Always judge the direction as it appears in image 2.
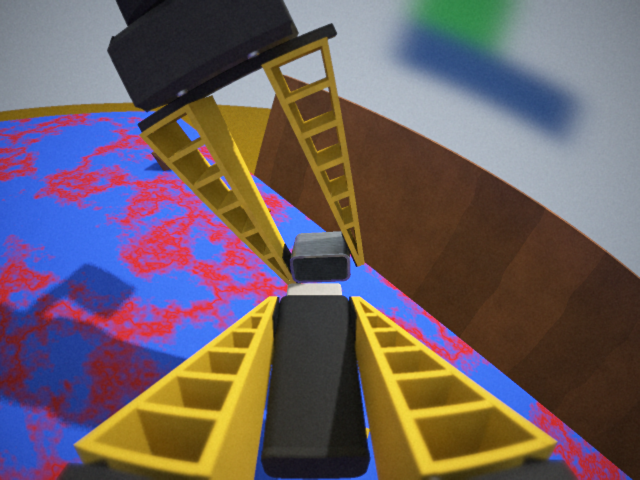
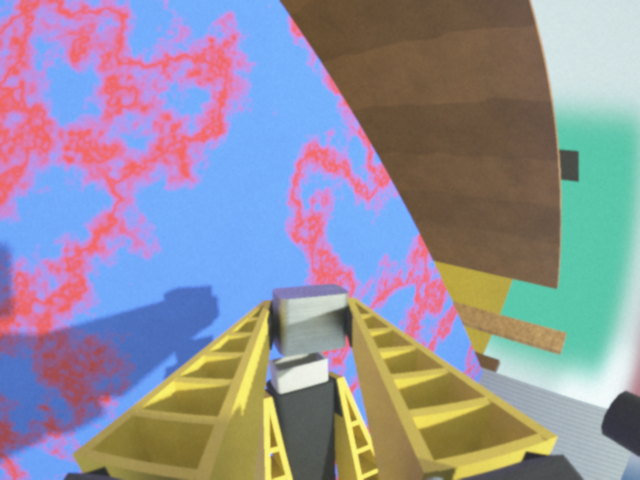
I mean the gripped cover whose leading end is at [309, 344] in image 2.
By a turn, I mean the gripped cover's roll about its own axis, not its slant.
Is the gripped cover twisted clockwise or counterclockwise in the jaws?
Counterclockwise
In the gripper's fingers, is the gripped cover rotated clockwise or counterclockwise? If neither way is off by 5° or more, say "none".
Counterclockwise
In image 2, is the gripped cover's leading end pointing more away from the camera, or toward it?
Away
